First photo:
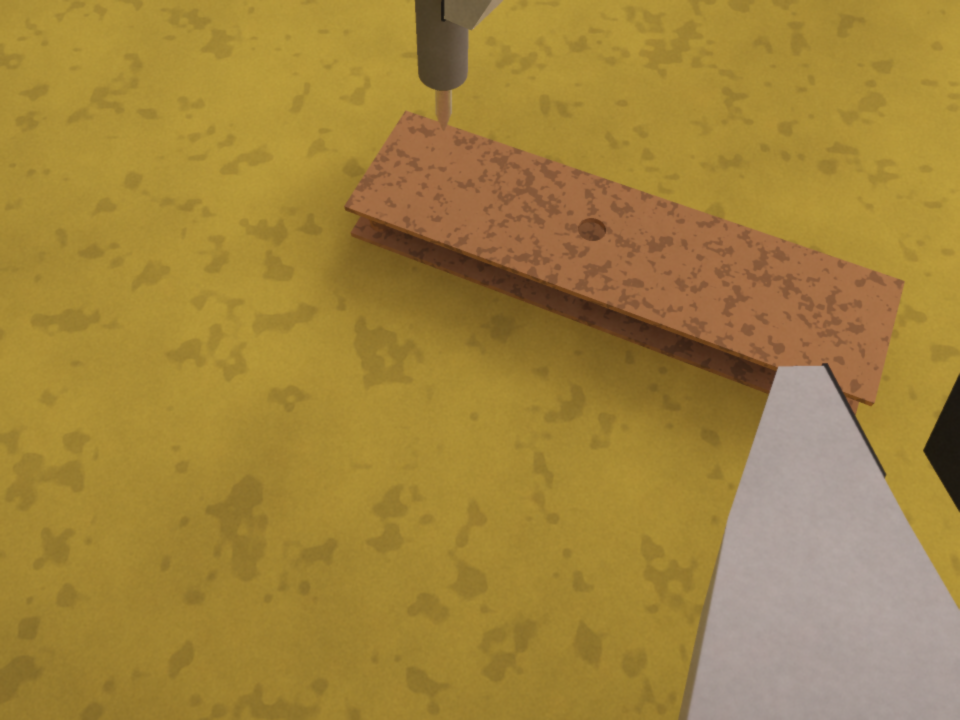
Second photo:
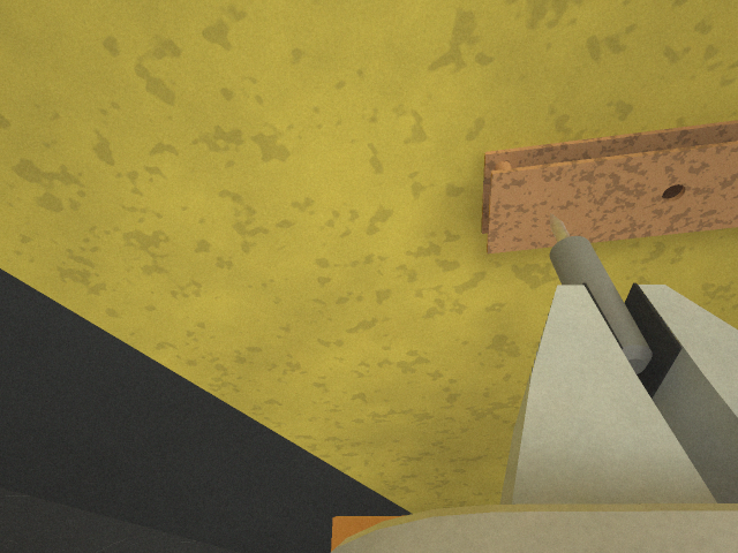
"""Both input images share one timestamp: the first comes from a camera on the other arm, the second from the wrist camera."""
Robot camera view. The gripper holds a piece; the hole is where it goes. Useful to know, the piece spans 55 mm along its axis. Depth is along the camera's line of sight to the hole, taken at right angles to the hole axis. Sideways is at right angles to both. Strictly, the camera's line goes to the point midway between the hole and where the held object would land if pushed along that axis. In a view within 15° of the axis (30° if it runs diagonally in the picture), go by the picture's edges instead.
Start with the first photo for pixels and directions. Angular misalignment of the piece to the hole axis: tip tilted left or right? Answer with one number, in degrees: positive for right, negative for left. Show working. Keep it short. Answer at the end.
Tip at (443, 130)
20 mm back along its center line: (442, 61)
If it were straight, that would be at (439, 63)
The difference has a component of 2.8 px right
At about 4.73 px/mm, that's 2.8 / 4.73 = 0.6 mm
Its back end leans asin(0.6 / 20) = 2° that way, so its tip points left
Answer: -2
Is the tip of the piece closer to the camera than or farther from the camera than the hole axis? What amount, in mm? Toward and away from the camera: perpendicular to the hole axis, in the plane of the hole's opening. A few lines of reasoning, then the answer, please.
The first photo: tip at (443, 130), hole at (591, 229)
The second photo: tip at (550, 214), hole at (673, 193)
Let g be the gap along the axis, d the offset away from the first photo's camera, and s the offset to the right in the first photo
s ≈ -35.7 mm
In the first photo it looks 16.1 mm out along the axis: 0.59 g + 0.8 d + 0.13 s = 16.1
In the second photo it looks -13.2 mm out along the axis: 0.73 g - 0.64 d + 0.23 s = -13.2
Solving: g = 9.7 mm, d = 18.8 mm
Answer: 18.8 mm farther
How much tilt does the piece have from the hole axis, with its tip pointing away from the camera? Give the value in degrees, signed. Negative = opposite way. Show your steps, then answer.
If it were straight, the piece would be seen about 42° from end-on
It's seen about 44° from end-on
Its back end leans 44 - 42 = 2° farther from the camera, so its tip points closer to the camera
Answer: -2
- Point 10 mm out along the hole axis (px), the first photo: (597, 202)
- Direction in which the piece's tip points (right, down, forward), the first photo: [-0.03, 0.48, 0.88]
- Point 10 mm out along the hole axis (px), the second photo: (689, 213)
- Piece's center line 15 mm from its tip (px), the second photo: (567, 246)
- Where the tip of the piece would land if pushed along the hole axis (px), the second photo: (542, 194)
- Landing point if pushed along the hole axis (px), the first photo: (445, 157)
